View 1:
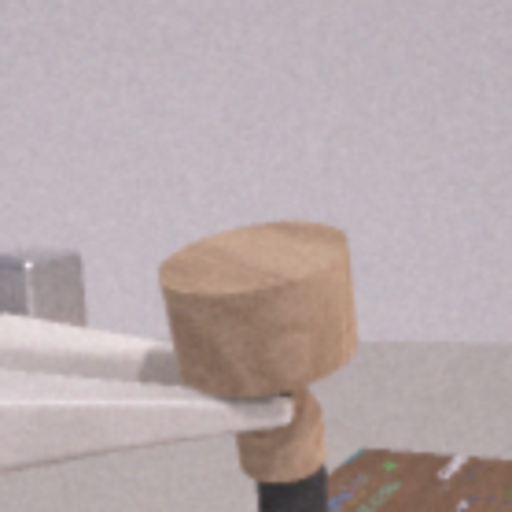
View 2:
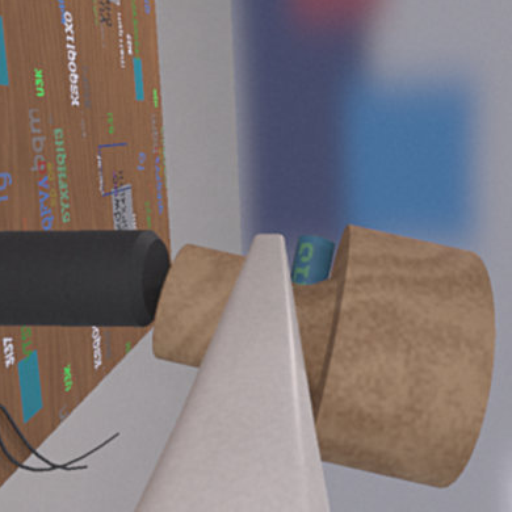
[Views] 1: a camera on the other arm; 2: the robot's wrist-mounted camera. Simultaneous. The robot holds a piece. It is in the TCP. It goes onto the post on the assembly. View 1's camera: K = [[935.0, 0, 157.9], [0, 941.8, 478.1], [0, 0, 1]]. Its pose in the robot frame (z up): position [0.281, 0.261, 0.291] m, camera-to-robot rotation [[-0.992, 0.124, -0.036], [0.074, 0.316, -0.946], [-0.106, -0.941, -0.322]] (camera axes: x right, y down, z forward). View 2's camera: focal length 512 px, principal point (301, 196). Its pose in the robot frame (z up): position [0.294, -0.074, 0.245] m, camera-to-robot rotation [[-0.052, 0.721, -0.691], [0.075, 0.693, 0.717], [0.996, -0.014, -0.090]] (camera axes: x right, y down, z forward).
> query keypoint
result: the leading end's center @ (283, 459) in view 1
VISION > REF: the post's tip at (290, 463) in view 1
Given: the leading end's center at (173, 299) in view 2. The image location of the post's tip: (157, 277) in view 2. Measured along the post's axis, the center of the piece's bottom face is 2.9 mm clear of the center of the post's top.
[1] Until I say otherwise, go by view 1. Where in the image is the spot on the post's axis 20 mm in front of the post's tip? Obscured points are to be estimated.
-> (286, 394)

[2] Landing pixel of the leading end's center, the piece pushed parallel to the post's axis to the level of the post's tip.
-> (284, 469)

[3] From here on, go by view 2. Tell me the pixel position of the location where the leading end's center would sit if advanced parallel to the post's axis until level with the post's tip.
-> (159, 299)

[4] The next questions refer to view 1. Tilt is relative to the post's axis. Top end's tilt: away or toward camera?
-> toward

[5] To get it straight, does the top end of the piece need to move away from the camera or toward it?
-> Away

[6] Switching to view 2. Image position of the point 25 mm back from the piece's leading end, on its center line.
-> (289, 325)

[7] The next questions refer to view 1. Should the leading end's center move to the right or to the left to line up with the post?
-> right

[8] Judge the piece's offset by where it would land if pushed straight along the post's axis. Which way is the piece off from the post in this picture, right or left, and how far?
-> Left, 1.9 mm

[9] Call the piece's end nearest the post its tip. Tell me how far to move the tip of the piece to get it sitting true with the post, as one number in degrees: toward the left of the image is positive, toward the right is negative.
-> 4°

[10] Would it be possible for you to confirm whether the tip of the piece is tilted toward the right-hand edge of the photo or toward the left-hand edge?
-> It is tilted toward the right-hand edge.

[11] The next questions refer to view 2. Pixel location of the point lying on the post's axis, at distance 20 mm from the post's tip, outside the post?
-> (252, 277)

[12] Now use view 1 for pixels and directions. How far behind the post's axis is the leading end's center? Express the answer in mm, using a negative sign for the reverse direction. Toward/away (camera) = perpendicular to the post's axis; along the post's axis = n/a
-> -4.6

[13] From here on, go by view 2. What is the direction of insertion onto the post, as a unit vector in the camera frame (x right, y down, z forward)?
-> [-1.00, 0.01, 0.09]

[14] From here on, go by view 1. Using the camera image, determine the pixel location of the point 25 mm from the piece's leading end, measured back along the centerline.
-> (270, 378)

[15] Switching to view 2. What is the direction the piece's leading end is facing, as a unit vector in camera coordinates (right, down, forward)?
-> [-0.98, -0.21, 0.02]

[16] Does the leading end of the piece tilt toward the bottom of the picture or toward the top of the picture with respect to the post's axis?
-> up

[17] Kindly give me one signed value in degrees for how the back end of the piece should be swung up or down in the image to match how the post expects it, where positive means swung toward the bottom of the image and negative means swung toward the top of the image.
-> -12°
